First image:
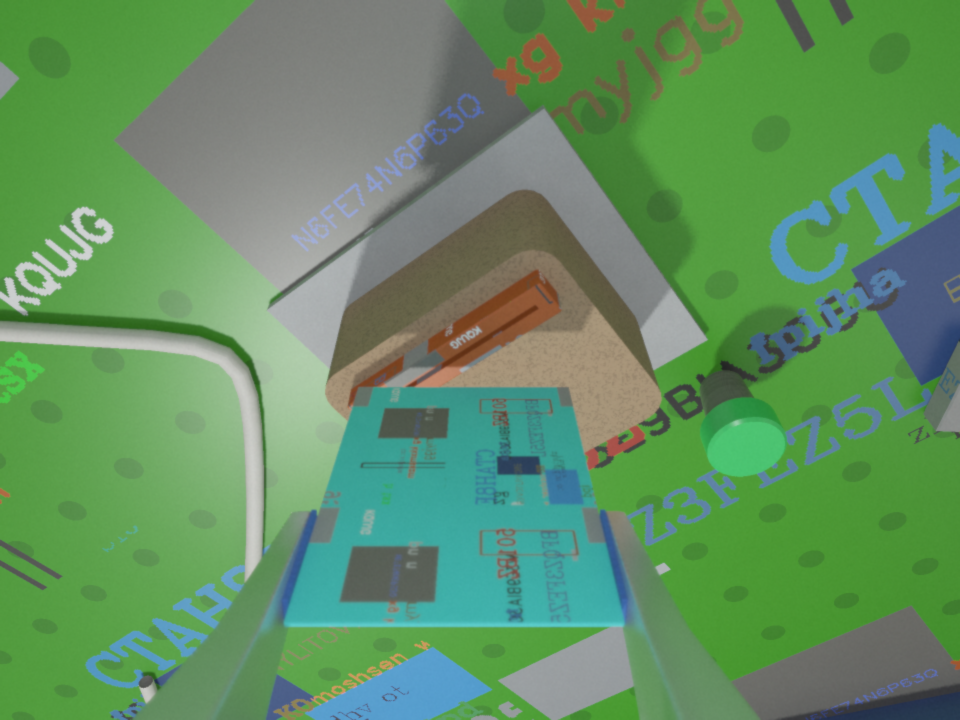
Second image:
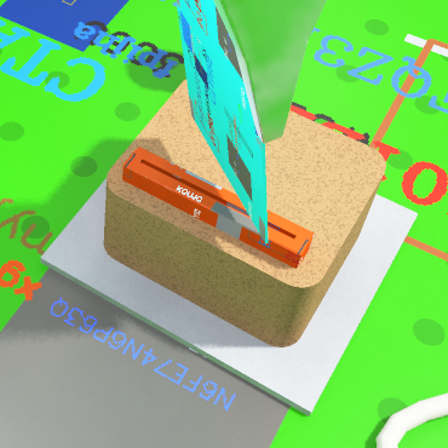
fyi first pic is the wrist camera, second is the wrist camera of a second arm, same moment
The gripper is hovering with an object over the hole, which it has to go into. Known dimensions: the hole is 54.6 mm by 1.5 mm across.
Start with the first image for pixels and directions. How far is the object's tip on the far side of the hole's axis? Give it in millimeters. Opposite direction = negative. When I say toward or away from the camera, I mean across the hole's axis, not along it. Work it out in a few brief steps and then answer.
The first image: leading end at (463, 388), hole at (450, 361)
The second image: leading end at (227, 176), hole at (215, 197)
Let g be the gap along the axis, d the offset away from the first image's camera, and s the offset to the right in the first image
s ≈ 3.6 mm
In the first image it looks 6.8 mm out along the axis: 0.58 g + 0.81 d - 0.01 s = 6.8
In the second image it looks 2.3 mm across the axis (right is positive): 0.85 d - 0.53 s = 2.3
Solving: g = 4.9 mm, d = 5.0 mm
Final answer: 5.0
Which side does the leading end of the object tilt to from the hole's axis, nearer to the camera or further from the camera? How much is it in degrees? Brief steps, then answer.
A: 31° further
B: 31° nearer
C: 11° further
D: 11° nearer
Leading end at (463, 388)
50 mm back along its center line: (459, 497)
If it were straight, that would be at (463, 535)
The difference has a component of 34.2 px nearer to the camera
At about 3.46 px/mm, that's 34.2 / 3.46 = 9.9 mm
Its rear end leans asin(9.9 / 50) = 11° that way, so its leading end points further from the camera
Final answer: C
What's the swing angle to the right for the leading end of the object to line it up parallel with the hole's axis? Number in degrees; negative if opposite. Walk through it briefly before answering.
Leading end at (463, 388)
50 mm back along its center line: (459, 497)
If it were straight, that would be at (463, 535)
The difference has a component of 4.6 px to the left
At about 4.93 px/mm, that's 4.6 / 4.93 = 0.9 mm
Its rear end leans asin(0.9 / 50) = 1° that way, so its leading end points to the right
Final answer: -1
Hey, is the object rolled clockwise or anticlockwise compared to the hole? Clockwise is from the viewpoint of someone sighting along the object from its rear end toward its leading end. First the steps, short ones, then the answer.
Across its leading end, its midline runs from (364, 388) to (563, 388)
Matched to the hole, that would run from (386, 440) to (545, 332)
So it's rolled about 37° clockwise
Final answer: Clockwise
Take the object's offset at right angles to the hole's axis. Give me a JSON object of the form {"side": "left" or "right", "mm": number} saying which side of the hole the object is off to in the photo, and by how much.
{"side": "right", "mm": 3.6}
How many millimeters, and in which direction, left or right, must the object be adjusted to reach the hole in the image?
3.6 mm, left
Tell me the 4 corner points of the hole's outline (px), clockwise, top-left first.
(370, 408), (532, 306), (536, 310), (374, 411)
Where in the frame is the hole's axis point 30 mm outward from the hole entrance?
(448, 437)
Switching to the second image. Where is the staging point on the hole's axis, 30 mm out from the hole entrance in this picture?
(228, 134)
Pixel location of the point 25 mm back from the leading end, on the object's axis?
(223, 128)
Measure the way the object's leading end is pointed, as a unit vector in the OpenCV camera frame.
[0.19, 0.58, 0.80]
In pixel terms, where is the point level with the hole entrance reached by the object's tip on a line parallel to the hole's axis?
(225, 185)
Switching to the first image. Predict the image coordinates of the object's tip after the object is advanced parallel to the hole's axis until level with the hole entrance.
(463, 377)
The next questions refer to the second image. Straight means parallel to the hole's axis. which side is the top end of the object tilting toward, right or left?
left
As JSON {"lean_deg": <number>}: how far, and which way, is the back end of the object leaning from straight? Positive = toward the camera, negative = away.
{"lean_deg": 7}
